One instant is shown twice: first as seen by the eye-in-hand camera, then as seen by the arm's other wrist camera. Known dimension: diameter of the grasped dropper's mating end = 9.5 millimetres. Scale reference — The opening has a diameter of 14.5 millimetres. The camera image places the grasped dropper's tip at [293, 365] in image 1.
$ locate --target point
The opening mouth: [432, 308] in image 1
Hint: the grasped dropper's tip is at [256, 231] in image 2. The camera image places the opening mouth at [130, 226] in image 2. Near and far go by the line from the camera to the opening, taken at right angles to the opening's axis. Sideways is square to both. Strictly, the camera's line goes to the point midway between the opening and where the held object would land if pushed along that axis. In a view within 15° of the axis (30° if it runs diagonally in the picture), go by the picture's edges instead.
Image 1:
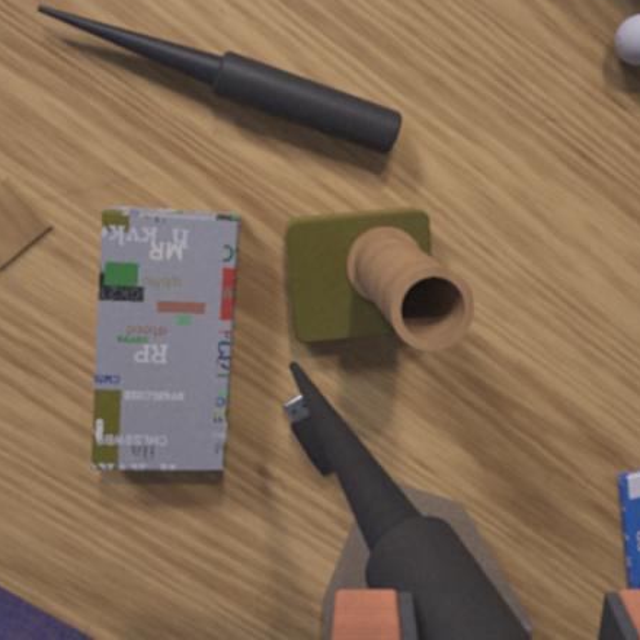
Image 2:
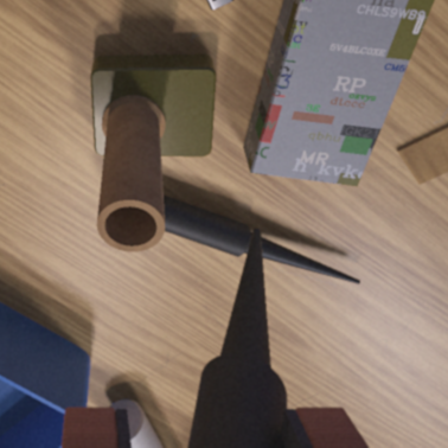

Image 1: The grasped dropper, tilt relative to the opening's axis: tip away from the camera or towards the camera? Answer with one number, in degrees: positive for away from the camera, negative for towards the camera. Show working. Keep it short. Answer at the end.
Tip at [293, 365]
50 mm back along its center line: [400, 541]
If it were straight, that would be at [316, 487]
The difference has a component of 99.7 px away from the camera
At about 6.84 px/mm, that's 99.7 / 6.84 = 14.6 mm
Its rear end leans asin(14.6 / 50) = 17° that way, so its tip points towards the camera
So: -17
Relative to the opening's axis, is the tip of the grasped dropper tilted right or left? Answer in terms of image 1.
left
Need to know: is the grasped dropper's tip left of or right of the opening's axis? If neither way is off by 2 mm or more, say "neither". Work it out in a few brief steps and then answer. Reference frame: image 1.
Tip at [293, 365], opening at [432, 308]
Gap along the axis ≈ 7.9 mm
Pushed straight in, it lands at [291, 353]
Its miss has a component of 145.0 px left
Scale that way ≈ 4.58 px/mm
Offset = 145.0 / 4.58 = 31.7 mm
So: left
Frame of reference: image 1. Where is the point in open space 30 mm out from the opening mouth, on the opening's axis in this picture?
[477, 349]
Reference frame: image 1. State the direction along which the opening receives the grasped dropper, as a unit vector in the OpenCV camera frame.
[-0.12, -0.09, 0.99]
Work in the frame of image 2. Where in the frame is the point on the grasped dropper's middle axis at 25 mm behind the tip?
[251, 289]
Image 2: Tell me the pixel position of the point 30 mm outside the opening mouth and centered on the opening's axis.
[128, 315]
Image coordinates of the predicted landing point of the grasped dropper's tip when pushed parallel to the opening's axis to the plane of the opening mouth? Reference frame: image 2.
[251, 211]
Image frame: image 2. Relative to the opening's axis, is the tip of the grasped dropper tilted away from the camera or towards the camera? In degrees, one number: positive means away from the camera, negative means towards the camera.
14
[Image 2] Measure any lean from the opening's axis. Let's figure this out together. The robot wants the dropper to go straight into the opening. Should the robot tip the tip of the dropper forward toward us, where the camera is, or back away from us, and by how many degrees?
Forward toward us, 14 degrees.
